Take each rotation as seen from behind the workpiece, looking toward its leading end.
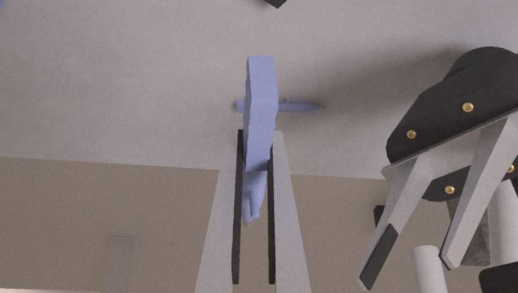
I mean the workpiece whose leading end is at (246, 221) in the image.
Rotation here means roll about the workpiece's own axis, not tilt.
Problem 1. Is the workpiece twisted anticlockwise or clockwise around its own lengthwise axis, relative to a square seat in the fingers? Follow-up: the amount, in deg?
4 degrees anticlockwise
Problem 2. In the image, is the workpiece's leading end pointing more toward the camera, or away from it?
away
